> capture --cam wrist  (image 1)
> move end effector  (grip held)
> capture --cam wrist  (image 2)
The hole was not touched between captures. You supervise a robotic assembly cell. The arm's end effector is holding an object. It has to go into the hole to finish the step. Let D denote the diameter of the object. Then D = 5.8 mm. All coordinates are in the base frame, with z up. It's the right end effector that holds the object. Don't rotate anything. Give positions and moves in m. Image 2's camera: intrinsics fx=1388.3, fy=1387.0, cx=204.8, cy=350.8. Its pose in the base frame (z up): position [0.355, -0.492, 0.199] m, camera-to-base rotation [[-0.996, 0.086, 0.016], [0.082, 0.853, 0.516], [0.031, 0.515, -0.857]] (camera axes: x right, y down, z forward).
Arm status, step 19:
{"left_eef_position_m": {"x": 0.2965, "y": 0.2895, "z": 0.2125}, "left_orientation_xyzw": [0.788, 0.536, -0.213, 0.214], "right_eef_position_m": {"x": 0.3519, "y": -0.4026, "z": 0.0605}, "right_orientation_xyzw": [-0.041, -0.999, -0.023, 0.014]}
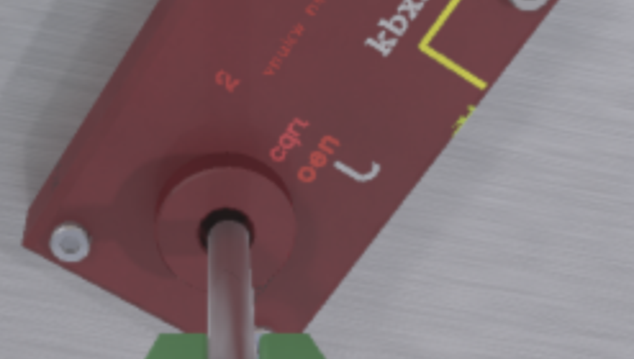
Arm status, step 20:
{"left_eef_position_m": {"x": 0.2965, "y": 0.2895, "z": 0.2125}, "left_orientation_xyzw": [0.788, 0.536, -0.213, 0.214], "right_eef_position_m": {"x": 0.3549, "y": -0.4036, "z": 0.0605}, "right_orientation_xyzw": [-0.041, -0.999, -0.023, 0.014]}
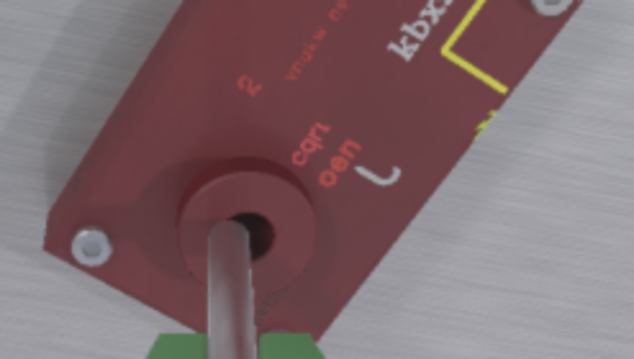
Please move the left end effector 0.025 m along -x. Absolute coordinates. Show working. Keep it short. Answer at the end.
Now at {"x": 0.2965, "y": 0.2895, "z": 0.2125}
Move by {"x": -0.0250, "y": 0.0000, "z": 0.0000}
x: 0.2965 - 0.0250 = 0.2715
y: 0.2895 + 0.0000 = 0.2895
z: 0.2125 + 0.0000 = 0.2125
Answer: {"x": 0.2715, "y": 0.2895, "z": 0.2125}
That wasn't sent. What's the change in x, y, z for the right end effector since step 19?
{"x": 0.0030, "y": -0.0010, "z": 0.0000}
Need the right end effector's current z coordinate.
0.0605
